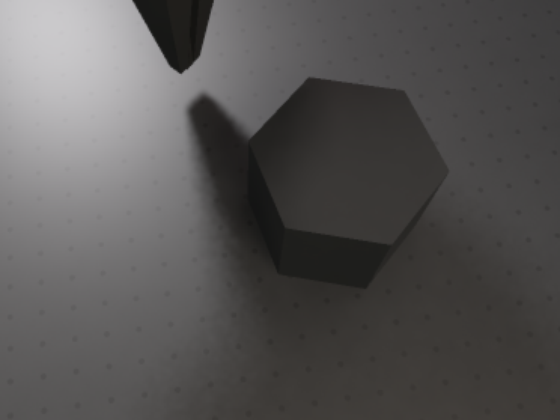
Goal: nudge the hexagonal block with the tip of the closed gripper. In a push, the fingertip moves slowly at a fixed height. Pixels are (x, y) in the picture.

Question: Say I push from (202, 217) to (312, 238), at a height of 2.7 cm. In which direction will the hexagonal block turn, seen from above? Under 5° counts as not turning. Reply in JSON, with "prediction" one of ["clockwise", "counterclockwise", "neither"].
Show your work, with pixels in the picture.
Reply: In the picture, it goes mostly right.
The center of mass is at (338, 186). Projected to the push's height, it's at (343, 170).
The push's line passes below the center of mass.
Pushing right, below the center of mass, turns it counterclockwise.
Answer: {"prediction": "counterclockwise"}
